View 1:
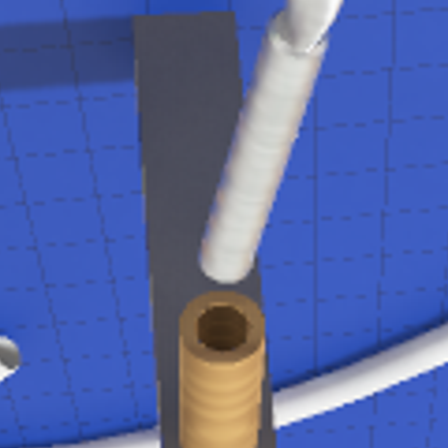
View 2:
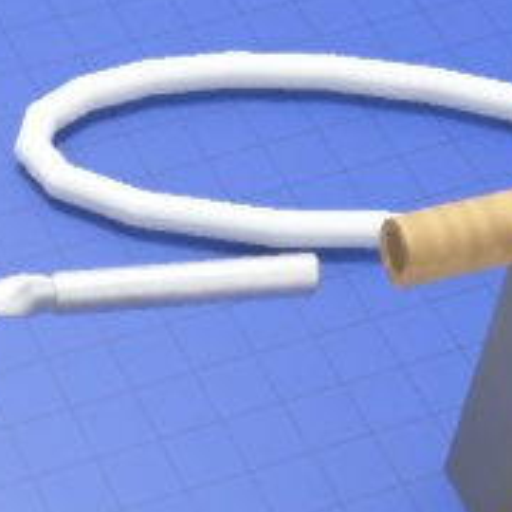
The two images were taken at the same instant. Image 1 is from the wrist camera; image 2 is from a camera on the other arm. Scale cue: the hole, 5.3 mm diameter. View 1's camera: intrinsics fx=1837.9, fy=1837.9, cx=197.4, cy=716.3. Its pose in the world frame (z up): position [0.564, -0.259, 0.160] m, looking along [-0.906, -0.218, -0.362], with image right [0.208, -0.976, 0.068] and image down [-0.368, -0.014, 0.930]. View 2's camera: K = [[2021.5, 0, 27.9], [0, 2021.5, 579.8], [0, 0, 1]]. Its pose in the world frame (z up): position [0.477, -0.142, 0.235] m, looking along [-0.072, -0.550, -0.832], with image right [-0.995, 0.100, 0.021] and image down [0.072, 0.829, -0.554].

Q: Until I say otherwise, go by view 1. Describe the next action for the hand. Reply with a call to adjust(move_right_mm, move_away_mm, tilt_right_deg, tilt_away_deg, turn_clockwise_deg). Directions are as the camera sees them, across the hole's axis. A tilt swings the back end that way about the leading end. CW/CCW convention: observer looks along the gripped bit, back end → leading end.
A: adjust(0.1, -0.6, -10, 0, 0)
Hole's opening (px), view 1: (222, 327)
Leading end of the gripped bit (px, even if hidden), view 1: (223, 262)
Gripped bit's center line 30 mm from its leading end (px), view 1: (295, 41)
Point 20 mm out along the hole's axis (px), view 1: (226, 200)
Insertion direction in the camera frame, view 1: [-0.01, 0.36, 0.93]
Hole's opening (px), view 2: (394, 253)
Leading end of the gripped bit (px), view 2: (316, 274)
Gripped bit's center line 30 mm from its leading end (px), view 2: (64, 293)
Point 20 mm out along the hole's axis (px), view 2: (236, 289)
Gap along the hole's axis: 10.0 mm
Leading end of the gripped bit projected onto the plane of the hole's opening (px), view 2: (393, 256)
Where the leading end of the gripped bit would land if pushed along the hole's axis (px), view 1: (221, 322)
